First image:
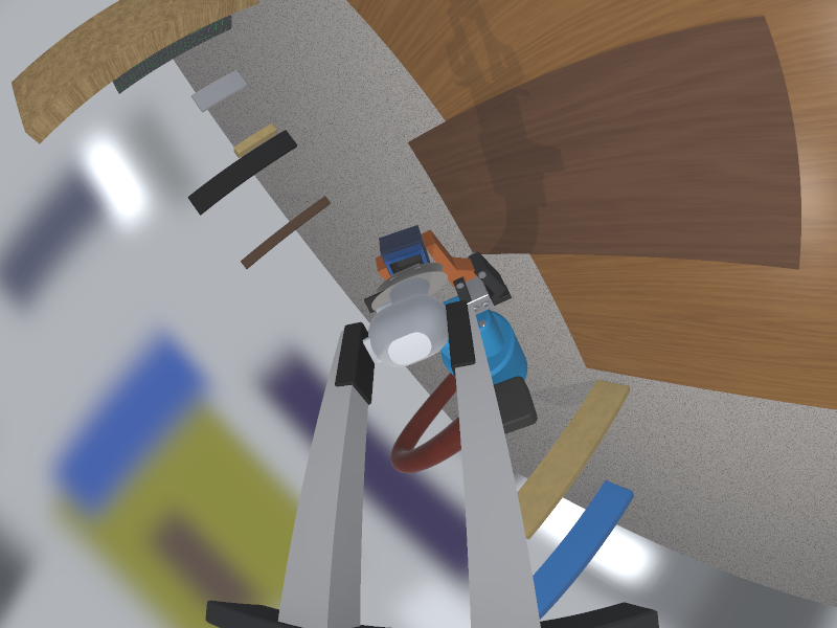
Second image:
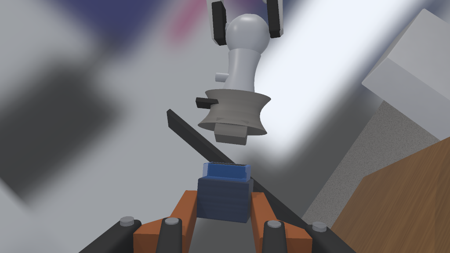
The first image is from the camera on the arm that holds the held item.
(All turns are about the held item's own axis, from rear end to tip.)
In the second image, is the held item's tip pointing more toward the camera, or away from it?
toward
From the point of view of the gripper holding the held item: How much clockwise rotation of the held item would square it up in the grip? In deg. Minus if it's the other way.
9
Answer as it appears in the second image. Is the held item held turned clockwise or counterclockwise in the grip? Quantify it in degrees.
clockwise, 9 degrees
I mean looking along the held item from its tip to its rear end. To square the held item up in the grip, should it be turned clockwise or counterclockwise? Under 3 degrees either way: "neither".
counterclockwise
